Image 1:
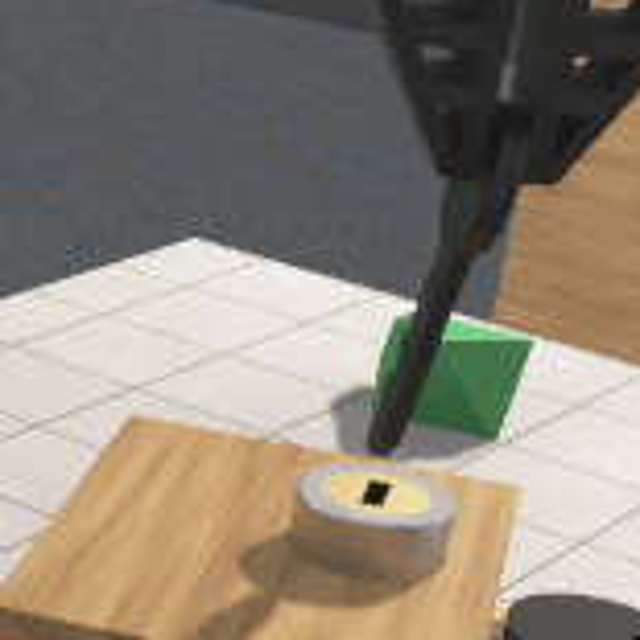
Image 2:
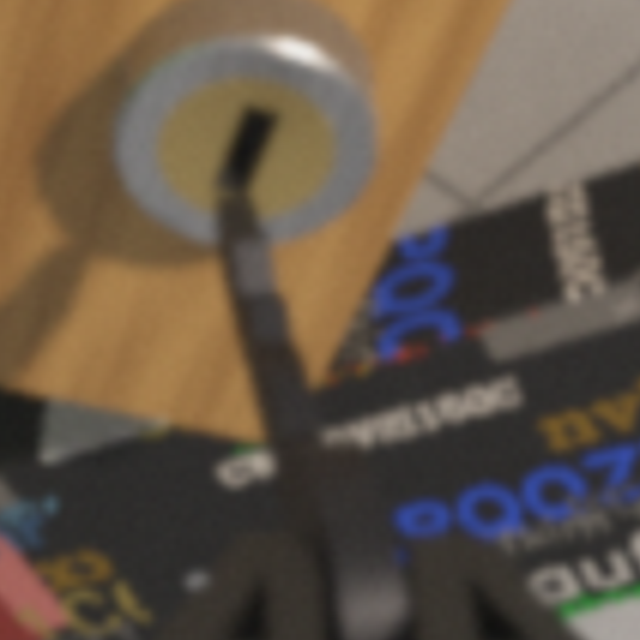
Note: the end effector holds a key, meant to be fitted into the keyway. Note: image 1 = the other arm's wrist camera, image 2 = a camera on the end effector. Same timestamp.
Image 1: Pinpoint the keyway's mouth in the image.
(376, 493)

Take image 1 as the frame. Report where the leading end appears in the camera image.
(375, 451)

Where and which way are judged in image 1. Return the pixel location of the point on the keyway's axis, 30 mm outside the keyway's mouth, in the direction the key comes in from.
(414, 288)

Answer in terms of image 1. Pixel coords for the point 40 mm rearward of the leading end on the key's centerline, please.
(485, 176)

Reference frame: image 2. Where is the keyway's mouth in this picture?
(246, 150)

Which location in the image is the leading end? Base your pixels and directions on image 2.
(231, 206)

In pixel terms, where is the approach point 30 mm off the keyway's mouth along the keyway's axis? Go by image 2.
(246, 414)

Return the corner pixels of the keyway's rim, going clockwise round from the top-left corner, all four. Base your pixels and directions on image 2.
(245, 103), (282, 112), (247, 196), (211, 187)

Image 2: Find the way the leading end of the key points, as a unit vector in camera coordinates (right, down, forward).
[-0.18, -0.65, 0.73]

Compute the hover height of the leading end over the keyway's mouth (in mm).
6.5 mm

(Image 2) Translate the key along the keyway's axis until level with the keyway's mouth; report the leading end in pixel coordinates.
(231, 156)

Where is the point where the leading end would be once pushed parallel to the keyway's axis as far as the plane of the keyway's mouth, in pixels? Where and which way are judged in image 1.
(367, 494)

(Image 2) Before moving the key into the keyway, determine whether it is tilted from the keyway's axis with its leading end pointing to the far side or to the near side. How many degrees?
0 degrees

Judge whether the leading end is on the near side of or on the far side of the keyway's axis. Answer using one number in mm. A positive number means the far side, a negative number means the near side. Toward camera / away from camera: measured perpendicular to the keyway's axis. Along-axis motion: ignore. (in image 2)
0.6

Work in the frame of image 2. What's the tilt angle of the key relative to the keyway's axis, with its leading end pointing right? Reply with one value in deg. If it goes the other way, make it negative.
-10

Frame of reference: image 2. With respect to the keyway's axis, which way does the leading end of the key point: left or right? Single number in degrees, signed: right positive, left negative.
-10

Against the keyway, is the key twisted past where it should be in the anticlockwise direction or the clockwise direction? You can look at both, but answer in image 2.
anticlockwise

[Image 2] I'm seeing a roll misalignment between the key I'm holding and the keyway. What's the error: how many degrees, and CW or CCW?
17° CCW

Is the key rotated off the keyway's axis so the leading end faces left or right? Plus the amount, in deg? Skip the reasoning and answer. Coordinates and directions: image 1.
left, 10 degrees

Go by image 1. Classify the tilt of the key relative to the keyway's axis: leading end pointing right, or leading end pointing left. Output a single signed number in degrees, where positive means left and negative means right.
10
